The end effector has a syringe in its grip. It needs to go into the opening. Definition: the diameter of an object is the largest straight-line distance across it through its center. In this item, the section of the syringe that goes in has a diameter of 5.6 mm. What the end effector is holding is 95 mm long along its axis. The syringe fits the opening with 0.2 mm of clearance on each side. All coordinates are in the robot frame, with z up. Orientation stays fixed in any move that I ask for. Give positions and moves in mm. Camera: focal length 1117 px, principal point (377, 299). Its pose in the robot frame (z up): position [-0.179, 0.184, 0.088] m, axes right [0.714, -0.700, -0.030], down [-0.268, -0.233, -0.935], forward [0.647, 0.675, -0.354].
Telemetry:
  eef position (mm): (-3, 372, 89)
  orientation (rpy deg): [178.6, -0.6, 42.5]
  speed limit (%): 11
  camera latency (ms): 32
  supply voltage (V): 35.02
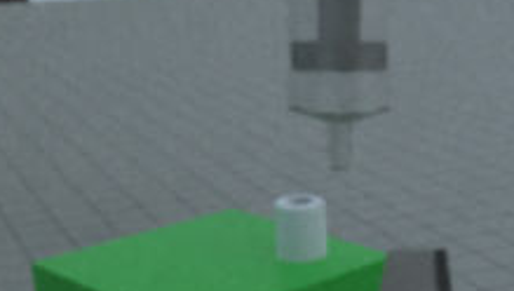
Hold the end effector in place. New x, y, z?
(-3, 372, 89)
